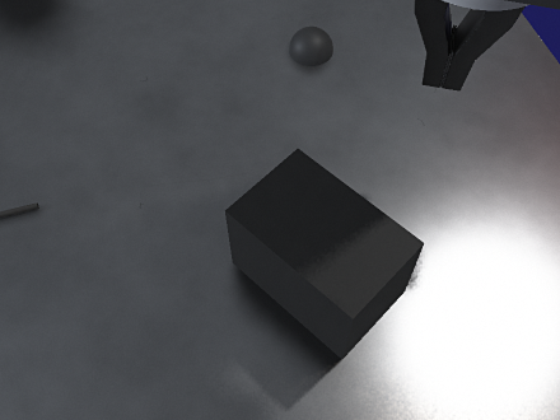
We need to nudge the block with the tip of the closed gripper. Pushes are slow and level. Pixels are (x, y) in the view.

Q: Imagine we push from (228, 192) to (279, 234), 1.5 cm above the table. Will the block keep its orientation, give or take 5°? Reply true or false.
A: true
